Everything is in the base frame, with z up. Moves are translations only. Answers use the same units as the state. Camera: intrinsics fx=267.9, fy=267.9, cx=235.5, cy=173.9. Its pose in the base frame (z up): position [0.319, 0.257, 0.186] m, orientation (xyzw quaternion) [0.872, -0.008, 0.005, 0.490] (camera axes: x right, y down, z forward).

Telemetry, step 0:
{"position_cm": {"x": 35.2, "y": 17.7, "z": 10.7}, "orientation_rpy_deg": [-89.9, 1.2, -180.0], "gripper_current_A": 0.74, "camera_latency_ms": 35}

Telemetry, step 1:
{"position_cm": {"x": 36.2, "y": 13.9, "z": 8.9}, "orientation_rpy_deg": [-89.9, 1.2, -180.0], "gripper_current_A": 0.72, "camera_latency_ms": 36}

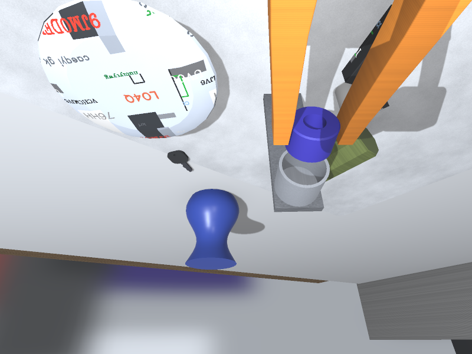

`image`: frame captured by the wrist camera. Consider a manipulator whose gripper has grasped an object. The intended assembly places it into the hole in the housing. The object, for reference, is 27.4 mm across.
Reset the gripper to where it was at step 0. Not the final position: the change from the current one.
{"x": -1.0, "y": 3.8, "z": 1.8}

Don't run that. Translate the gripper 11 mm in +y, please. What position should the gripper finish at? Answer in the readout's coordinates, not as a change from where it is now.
{"x": 36.2, "y": 15.0, "z": 8.9}
